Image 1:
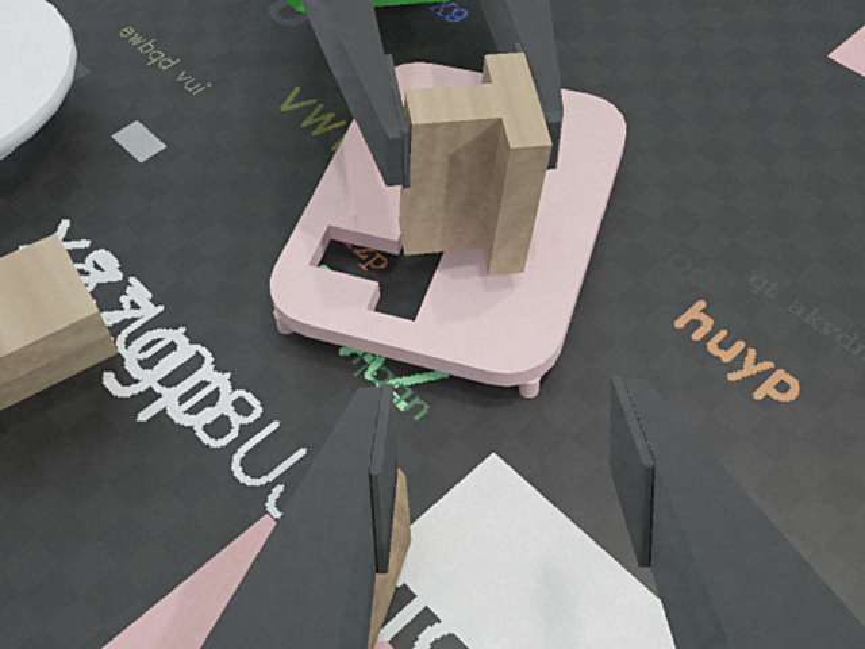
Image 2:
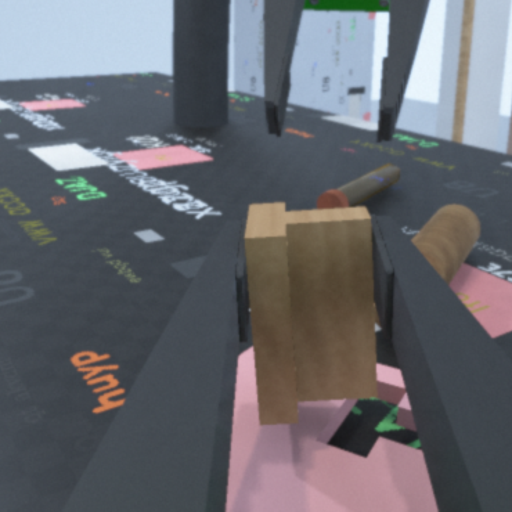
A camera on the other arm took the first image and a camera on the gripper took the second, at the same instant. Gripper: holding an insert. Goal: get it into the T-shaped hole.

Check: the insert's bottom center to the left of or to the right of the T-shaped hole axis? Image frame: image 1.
Right
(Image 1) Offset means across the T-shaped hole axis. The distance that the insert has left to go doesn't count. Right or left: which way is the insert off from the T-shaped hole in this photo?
It's off to the right.
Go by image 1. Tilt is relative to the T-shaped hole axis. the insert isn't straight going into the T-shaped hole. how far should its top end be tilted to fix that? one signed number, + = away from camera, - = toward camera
+2°
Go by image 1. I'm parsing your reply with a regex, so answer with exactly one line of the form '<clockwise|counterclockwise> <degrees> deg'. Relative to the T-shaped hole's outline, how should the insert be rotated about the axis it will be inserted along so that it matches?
clockwise 28 deg
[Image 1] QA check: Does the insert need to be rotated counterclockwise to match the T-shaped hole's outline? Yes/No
No
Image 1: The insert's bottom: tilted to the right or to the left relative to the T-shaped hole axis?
Left
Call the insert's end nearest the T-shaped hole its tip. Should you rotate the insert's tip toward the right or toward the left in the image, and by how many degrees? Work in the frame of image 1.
Toward the right, 5°
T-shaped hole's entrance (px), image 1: [376, 258]
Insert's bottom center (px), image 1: [457, 233]
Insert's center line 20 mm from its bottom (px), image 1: [463, 181]
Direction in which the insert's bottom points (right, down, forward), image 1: [-0.06, 0.55, 0.83]
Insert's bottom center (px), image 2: [317, 389]
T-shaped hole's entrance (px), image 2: [401, 424]
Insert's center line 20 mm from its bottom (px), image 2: [313, 317]
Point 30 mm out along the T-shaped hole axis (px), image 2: [409, 318]
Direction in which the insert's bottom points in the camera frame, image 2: [0.07, 0.97, 0.22]
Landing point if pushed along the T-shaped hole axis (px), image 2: [316, 417]
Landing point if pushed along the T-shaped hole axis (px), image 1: [457, 253]
